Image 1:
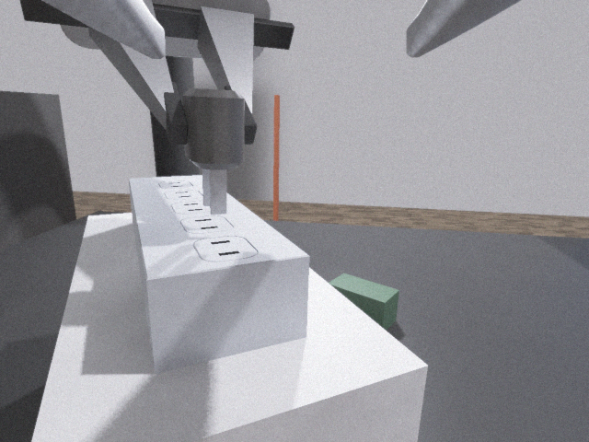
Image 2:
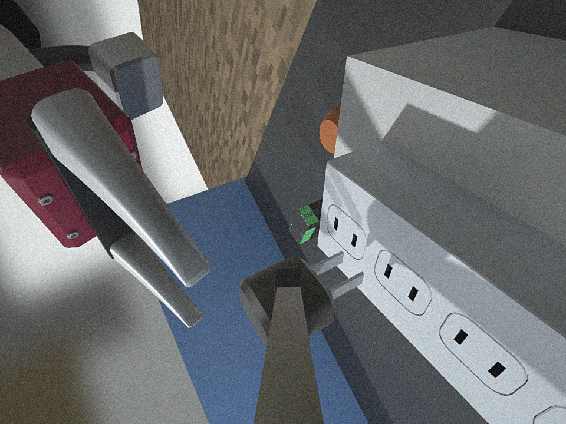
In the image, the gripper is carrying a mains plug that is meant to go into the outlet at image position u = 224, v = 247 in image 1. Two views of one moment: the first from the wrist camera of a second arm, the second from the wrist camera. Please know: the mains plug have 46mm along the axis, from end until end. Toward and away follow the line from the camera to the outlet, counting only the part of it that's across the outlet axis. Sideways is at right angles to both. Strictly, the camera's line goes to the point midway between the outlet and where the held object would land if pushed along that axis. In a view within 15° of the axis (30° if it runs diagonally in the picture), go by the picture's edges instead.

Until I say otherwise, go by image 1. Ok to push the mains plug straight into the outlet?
Not yet. Shift the mains plug 3 mm right and 17 mm toward the camera. Then slide it straight in.
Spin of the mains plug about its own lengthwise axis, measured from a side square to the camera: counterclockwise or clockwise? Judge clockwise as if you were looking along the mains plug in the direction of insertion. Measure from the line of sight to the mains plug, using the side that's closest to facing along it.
Counterclockwise
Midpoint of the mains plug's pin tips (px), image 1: [214, 209]
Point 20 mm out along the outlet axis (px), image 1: [223, 195]
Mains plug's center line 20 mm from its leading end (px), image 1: [213, 160]
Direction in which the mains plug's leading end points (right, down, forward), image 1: [-0.05, 0.95, 0.30]
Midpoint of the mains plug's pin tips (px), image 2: [352, 266]
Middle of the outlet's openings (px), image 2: [344, 232]
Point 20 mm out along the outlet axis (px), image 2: [309, 249]
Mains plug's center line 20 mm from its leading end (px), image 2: [312, 287]
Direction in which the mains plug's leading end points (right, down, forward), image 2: [0.86, -0.34, 0.37]
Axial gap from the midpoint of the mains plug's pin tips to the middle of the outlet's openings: 10 mm
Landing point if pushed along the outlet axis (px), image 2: [370, 256]
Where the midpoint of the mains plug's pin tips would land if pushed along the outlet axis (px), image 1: [215, 234]
